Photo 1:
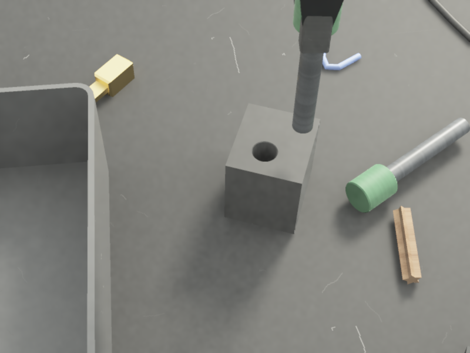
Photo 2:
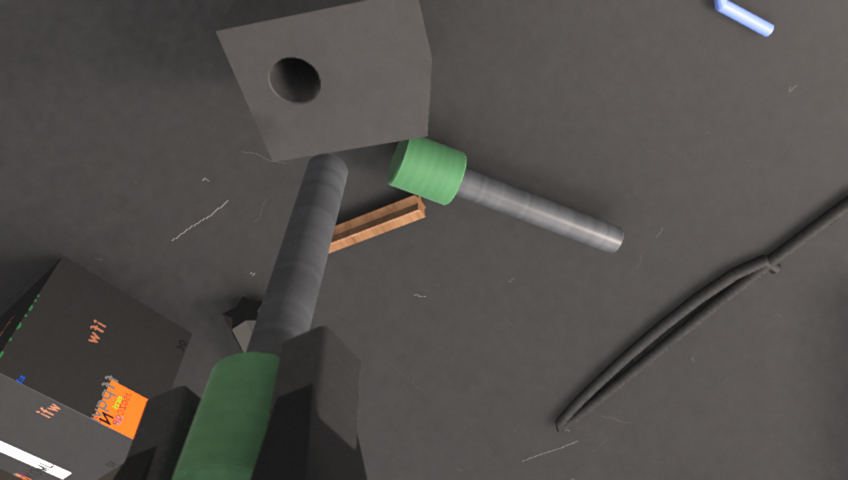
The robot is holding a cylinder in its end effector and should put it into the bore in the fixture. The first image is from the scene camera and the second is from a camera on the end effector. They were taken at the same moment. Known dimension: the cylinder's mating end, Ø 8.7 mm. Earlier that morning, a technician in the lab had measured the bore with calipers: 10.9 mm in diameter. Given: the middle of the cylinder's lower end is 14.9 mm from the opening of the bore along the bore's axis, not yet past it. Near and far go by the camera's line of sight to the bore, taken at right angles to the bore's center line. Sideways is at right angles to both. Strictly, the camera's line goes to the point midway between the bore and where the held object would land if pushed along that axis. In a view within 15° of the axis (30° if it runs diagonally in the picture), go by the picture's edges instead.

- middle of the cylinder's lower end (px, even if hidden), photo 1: [302, 126]
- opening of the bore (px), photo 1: [264, 151]
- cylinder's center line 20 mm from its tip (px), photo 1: [306, 93]
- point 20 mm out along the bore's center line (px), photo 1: [267, 120]
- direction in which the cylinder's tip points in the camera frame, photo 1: [-0.01, 0.59, 0.81]
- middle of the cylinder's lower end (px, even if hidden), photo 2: [328, 168]
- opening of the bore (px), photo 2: [294, 81]
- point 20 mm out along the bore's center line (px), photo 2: [276, 130]
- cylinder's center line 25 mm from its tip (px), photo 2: [305, 246]
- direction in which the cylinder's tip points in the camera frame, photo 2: [0.06, -0.66, 0.75]
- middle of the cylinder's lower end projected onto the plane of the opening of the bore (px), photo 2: [337, 131]
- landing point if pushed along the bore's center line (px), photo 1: [299, 149]

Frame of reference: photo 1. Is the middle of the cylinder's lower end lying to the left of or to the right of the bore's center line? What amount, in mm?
15 mm right

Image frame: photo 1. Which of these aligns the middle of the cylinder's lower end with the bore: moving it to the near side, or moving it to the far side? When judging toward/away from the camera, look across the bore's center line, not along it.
near side

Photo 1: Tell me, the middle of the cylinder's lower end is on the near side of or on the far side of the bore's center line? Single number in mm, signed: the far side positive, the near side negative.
3

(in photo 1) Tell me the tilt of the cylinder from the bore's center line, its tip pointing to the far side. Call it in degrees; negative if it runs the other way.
1
